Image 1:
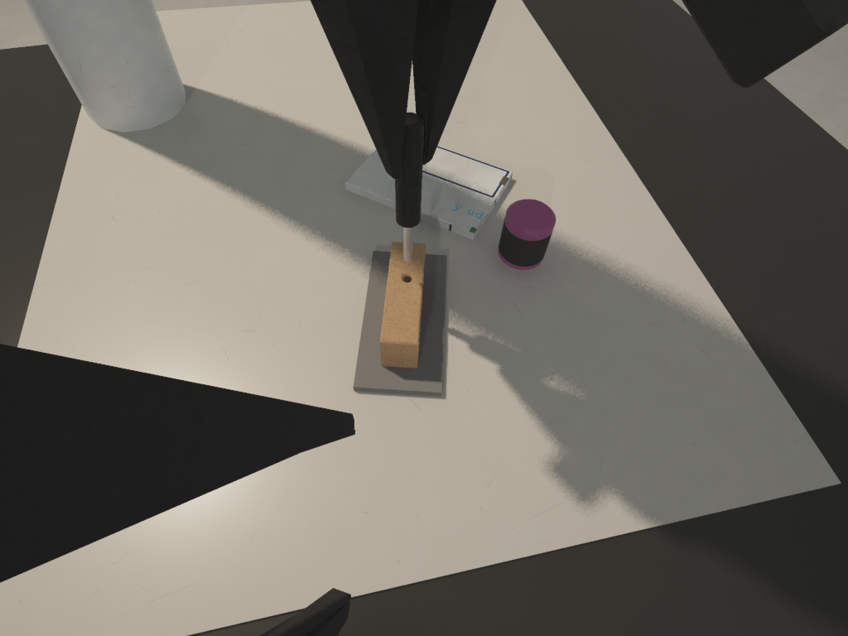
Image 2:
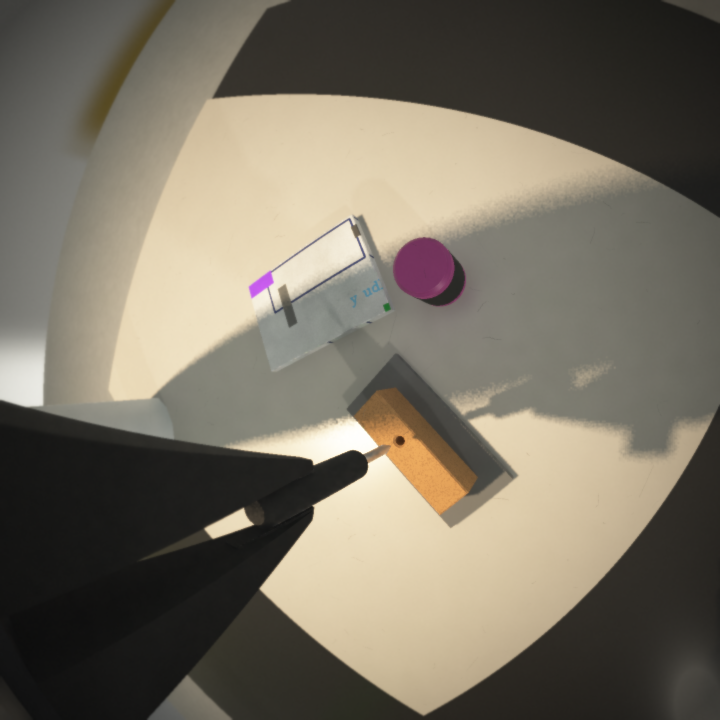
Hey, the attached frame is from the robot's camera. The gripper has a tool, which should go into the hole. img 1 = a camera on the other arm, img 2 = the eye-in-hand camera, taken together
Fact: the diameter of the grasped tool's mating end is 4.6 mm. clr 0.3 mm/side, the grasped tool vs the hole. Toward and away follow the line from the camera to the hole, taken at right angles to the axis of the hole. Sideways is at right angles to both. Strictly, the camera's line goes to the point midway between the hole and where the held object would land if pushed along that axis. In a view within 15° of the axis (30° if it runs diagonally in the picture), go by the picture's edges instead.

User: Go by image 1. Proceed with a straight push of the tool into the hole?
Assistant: Yes. It's lined up and straight, so guide it straight in.
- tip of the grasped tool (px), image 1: (407, 264)
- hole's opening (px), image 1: (407, 277)
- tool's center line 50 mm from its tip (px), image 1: (408, 193)
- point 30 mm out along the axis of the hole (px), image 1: (407, 240)
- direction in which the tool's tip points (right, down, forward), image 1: [-0.03, 0.56, 0.83]
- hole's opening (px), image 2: (399, 441)
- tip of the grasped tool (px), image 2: (390, 446)
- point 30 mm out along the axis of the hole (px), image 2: (372, 454)
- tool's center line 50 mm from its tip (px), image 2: (332, 475)
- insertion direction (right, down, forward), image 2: [0.48, 0.00, 0.88]
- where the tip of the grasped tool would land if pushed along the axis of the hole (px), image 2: (399, 441)
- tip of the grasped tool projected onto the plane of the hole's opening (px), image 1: (407, 278)
